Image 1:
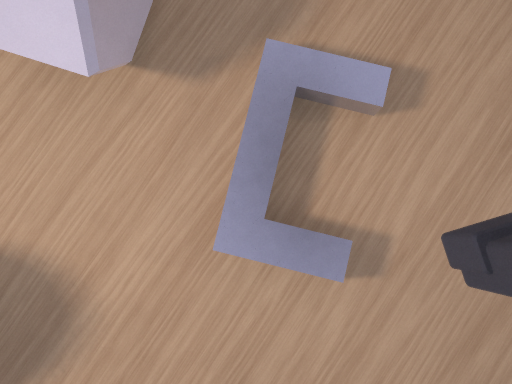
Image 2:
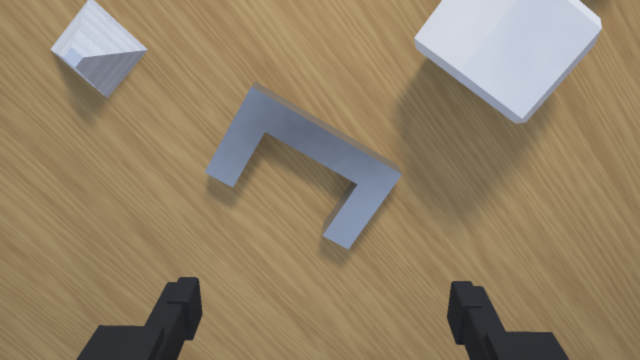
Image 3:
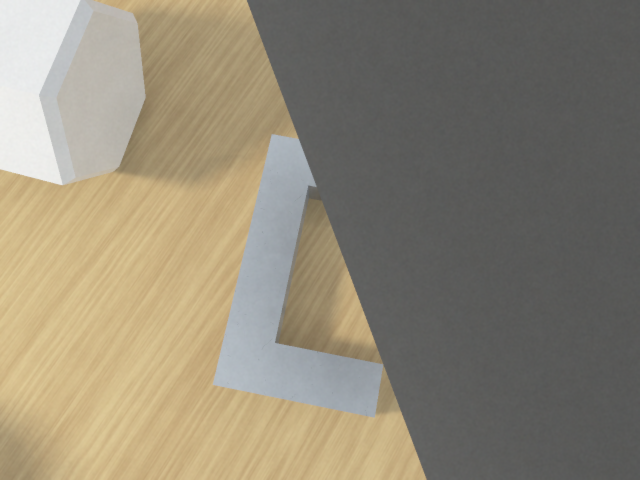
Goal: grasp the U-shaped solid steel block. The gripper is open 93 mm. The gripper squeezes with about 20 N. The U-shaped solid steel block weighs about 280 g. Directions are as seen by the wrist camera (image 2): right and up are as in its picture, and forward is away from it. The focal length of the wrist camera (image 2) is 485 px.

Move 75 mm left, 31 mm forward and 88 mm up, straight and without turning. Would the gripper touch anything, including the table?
No.

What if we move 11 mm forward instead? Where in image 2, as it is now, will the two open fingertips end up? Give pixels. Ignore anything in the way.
[208, 289] and [441, 293]

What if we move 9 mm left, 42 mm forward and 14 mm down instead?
[203, 304] and [405, 307]

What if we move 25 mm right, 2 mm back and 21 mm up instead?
[265, 241] and [516, 245]

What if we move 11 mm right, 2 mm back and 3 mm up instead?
[229, 288] and [478, 292]
